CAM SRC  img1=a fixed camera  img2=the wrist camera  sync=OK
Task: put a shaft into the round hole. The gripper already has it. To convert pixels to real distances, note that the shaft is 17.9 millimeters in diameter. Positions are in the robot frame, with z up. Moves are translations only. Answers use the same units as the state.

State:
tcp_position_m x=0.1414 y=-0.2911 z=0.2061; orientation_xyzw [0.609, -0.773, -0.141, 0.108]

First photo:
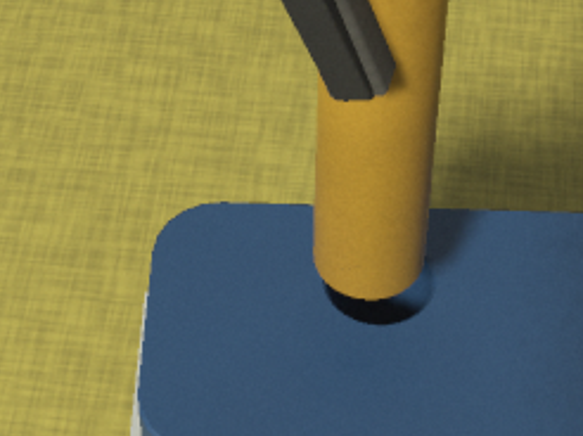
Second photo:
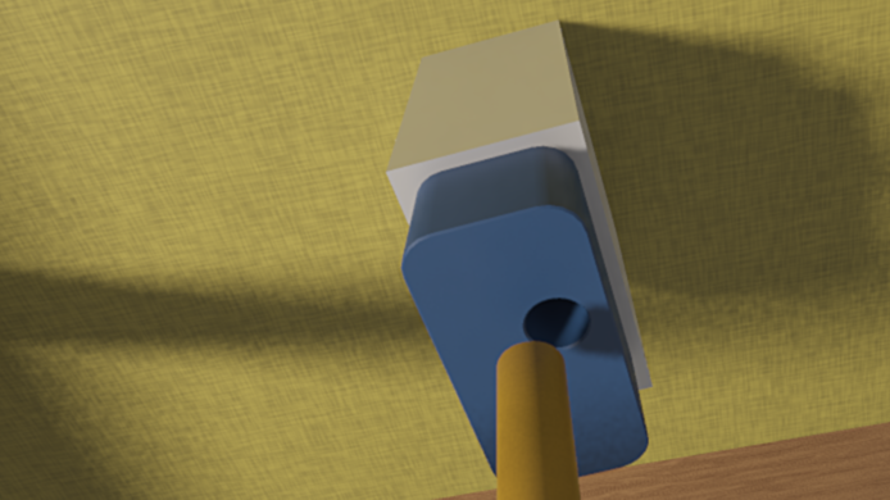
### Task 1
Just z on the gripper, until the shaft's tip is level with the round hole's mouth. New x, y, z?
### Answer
x=0.1414 y=-0.2911 z=0.1896
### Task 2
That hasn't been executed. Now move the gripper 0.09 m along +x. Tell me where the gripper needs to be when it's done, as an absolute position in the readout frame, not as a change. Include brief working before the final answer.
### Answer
Now at x=0.1414 y=-0.2911 z=0.2061
Move by x=0.0900 y=0.0000 z=0.0000
x: 0.1414 + 0.0900 = 0.2314
y: -0.2911 + 0.0000 = -0.2911
z: 0.2061 + 0.0000 = 0.2061
Answer: x=0.2314 y=-0.2911 z=0.2061
